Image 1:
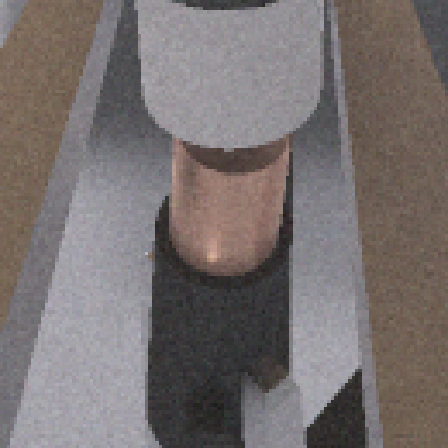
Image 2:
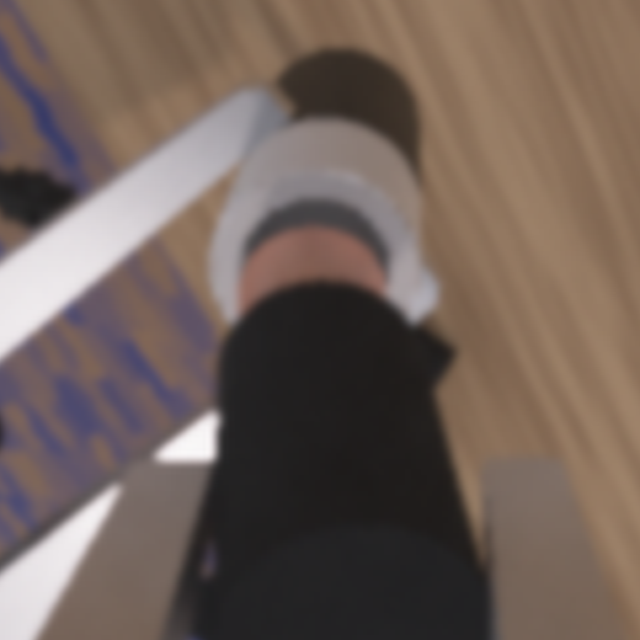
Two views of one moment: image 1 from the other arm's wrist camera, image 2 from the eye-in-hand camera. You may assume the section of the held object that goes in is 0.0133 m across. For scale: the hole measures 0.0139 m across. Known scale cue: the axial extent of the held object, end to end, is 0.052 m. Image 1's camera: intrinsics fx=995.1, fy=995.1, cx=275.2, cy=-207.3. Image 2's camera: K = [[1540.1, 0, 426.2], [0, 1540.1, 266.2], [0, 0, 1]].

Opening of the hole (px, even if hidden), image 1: [232, 86]
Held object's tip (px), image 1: [234, 128]
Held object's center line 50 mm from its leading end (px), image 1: [207, 391]
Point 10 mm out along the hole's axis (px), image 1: [234, 155]
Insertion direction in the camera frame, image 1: [0.00, -0.91, -0.41]
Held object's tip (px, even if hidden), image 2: [311, 294]
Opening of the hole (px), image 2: [315, 271]
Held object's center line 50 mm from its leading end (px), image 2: [353, 625]
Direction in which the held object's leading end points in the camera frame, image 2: [-0.12, -0.37, 0.92]
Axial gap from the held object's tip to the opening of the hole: 6.2 mm
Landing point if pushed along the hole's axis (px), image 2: [315, 270]
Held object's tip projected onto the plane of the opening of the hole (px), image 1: [233, 85]

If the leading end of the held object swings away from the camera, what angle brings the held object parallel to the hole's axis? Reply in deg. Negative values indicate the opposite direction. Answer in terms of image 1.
+4

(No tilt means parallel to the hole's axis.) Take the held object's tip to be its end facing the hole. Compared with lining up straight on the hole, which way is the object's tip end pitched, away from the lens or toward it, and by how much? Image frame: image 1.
Toward the lens, 4°

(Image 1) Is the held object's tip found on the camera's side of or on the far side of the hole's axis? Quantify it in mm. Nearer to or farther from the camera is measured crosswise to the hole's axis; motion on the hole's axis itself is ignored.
Far side, 0.1 mm

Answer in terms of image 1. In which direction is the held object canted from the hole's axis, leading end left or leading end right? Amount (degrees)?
Right, 5 degrees

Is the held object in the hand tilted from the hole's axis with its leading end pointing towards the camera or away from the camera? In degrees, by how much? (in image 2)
0 degrees

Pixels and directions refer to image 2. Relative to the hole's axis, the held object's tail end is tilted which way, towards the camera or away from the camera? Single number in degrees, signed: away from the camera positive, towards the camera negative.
0
